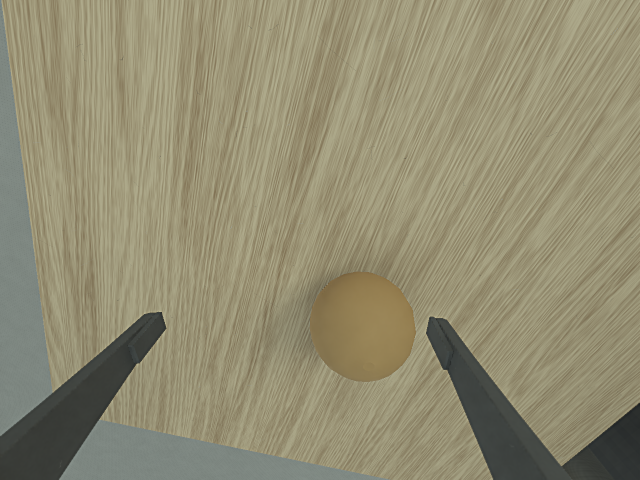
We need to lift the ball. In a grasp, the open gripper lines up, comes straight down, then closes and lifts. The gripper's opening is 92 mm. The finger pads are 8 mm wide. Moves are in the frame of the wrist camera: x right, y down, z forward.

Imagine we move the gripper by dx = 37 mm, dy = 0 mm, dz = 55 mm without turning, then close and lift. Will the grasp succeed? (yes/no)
no

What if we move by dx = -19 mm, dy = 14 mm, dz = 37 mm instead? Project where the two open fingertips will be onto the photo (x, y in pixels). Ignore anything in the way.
[169, 324] and [356, 328]

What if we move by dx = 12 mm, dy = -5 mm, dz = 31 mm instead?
[228, 289] and [425, 292]
